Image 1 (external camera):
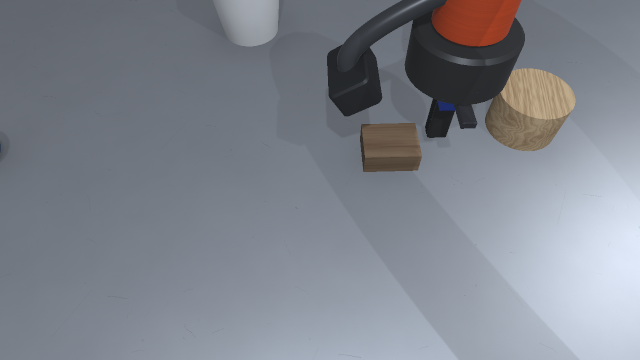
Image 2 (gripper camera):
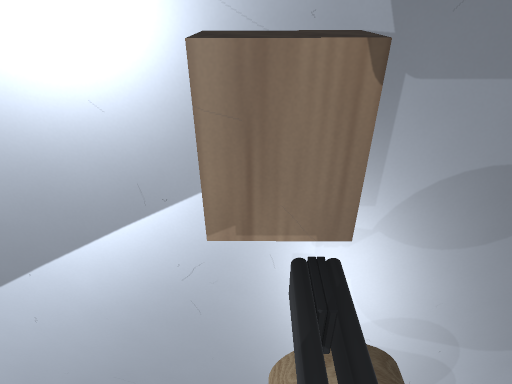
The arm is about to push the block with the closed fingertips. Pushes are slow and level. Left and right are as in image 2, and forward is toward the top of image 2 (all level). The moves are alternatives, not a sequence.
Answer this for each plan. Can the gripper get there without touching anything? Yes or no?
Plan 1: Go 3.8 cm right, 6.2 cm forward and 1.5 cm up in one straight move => No
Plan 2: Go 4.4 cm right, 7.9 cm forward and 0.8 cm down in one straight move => No
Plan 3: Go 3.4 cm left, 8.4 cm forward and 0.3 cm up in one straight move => No
